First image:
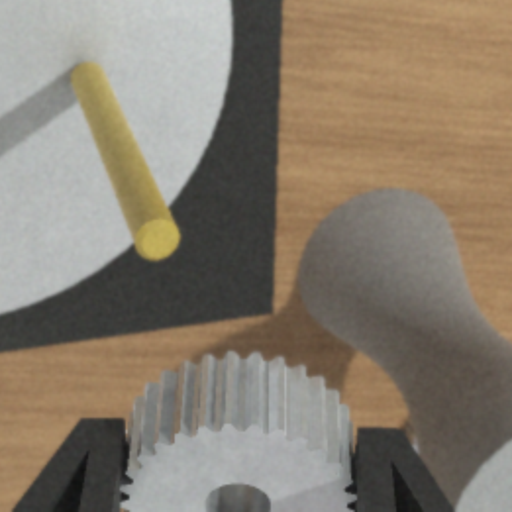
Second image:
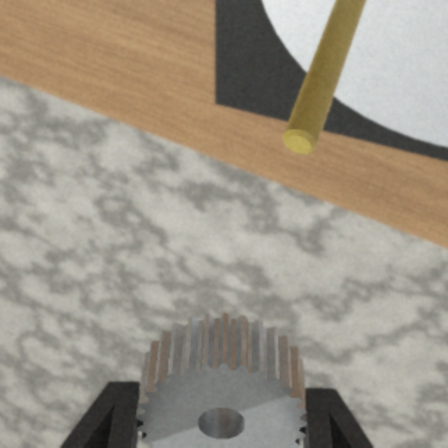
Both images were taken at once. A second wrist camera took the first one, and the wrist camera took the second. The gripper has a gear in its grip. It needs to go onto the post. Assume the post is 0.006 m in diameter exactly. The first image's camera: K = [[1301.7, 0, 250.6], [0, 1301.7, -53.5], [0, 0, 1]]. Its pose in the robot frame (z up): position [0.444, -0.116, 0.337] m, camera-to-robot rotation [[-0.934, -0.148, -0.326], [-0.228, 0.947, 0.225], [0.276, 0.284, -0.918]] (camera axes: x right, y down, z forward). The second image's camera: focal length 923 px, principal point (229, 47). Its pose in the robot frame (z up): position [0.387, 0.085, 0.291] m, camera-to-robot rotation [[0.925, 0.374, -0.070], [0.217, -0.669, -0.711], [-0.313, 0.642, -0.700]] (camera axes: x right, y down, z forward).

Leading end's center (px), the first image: (240, 431)
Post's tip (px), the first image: (158, 242)
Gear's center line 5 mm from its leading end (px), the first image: (239, 473)
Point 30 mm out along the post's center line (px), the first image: (215, 375)
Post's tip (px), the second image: (298, 144)
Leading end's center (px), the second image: (223, 371)
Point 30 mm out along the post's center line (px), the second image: (246, 288)
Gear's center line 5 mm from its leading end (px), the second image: (222, 400)
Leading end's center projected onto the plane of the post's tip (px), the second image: (301, 153)
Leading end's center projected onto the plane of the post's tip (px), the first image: (153, 229)
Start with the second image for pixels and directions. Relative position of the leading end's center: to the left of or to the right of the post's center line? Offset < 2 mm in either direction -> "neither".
neither
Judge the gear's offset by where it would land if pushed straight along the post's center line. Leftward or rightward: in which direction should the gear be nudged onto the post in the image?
Leftward
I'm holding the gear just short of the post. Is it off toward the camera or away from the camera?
It's off away from the camera.
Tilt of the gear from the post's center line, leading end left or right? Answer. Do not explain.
Left
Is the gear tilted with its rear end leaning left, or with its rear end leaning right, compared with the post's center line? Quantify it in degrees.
Right, 14 degrees
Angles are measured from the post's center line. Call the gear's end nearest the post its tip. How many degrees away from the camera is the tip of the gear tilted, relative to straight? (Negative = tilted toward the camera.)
16°
